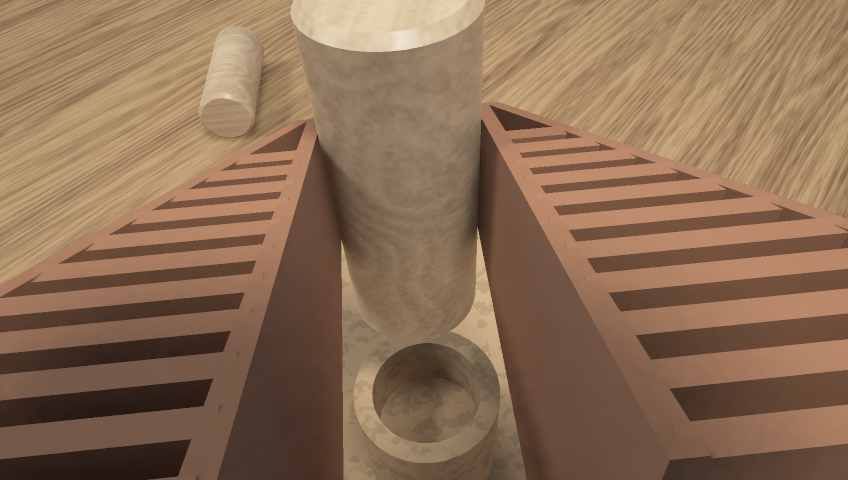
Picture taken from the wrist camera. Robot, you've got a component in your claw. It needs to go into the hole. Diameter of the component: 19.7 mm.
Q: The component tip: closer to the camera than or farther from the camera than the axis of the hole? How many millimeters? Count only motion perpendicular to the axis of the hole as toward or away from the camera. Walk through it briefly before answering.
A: Tip at [415, 293], hole at [426, 389]
Gap along the axis ≈ 21.5 mm
Pushed straight in, it lands at [421, 360]
Its miss has a component of 29.7 px farther from the camera
Scale that way ≈ 4.75 px/mm
Offset = 29.7 / 4.75 = 6.3 mm
So: 6.3 mm farther

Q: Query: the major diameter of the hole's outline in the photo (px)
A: 109

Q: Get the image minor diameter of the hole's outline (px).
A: 99

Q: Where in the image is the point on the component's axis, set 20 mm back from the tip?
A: [407, 208]

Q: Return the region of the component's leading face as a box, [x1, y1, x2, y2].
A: [363, 254, 467, 338]

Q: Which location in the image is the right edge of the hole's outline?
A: [480, 384]

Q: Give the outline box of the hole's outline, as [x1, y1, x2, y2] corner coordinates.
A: [372, 343, 481, 443]

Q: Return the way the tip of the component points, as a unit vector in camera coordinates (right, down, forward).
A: [0.05, 0.67, 0.74]

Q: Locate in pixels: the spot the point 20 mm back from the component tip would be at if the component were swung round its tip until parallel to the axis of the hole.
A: [407, 207]

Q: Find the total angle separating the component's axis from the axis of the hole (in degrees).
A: 0
